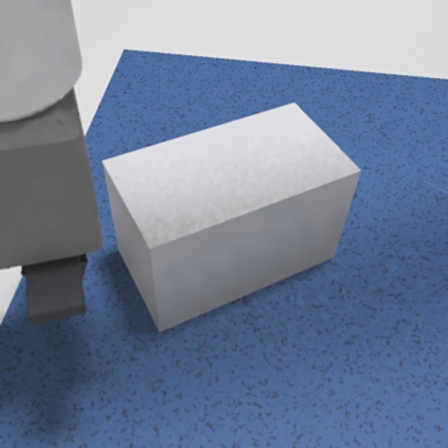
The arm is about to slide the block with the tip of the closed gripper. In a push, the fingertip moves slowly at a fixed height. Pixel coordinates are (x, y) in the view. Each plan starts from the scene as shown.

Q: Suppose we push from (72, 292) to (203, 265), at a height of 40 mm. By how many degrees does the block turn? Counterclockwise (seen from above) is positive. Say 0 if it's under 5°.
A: 13

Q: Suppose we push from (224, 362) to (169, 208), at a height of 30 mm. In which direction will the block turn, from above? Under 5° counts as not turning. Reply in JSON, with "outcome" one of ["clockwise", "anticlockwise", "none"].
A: {"outcome": "clockwise"}

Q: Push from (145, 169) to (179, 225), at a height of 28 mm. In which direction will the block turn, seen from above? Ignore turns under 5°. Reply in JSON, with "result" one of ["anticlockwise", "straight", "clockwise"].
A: {"result": "anticlockwise"}
